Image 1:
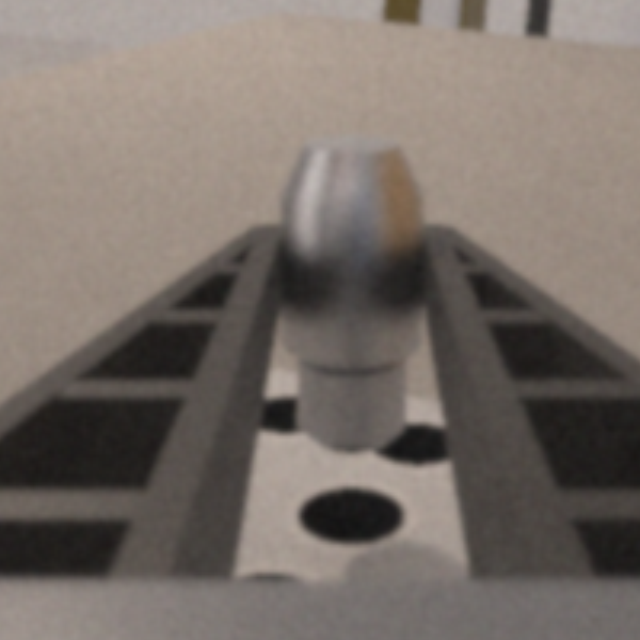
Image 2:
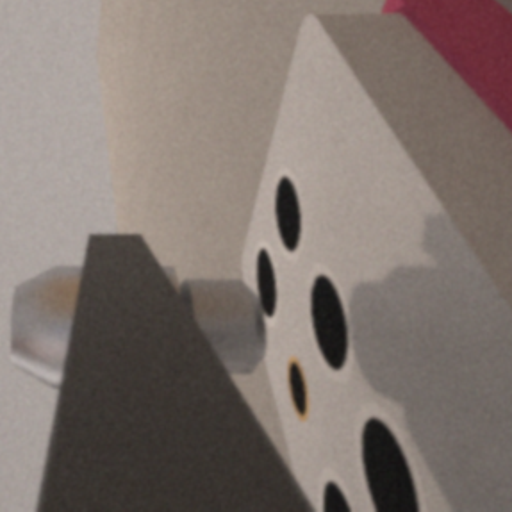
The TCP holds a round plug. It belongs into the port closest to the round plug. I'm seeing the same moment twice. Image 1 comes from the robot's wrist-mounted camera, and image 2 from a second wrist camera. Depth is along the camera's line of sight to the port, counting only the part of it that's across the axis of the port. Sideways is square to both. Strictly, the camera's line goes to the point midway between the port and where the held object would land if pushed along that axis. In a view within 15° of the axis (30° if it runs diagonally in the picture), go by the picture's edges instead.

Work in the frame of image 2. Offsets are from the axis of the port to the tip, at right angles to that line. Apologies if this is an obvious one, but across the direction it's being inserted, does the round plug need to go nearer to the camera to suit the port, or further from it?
further
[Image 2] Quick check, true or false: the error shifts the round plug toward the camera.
True
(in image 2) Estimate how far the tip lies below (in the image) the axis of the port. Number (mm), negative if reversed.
+1
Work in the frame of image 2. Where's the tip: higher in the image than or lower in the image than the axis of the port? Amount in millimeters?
Lower, 1 mm
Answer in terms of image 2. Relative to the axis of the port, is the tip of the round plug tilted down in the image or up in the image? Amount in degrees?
0 degrees
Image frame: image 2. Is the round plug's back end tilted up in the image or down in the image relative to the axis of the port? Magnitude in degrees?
0 degrees
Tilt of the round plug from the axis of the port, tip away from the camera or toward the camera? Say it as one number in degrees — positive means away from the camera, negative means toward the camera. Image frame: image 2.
0
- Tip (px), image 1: (351,435)
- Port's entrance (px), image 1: (351,514)
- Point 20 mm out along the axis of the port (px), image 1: (351,381)
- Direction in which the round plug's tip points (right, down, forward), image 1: [0.00, 0.99, 0.14]
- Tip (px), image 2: (256,325)
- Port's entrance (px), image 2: (328,321)
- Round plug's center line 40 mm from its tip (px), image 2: (23,324)
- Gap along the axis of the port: 13 mm
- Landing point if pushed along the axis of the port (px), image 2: (331,325)
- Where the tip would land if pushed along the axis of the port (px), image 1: (351,519)
